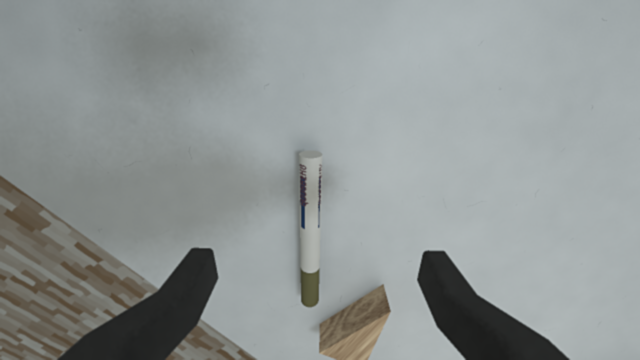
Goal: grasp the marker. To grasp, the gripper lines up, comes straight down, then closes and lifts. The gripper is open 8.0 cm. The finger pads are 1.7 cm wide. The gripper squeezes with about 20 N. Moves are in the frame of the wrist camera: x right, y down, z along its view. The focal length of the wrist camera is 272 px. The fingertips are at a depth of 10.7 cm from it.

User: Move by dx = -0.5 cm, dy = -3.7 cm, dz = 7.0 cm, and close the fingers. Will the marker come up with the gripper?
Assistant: No

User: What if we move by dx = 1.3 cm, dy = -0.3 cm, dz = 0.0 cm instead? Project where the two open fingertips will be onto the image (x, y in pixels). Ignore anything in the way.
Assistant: [248, 255] and [452, 258]
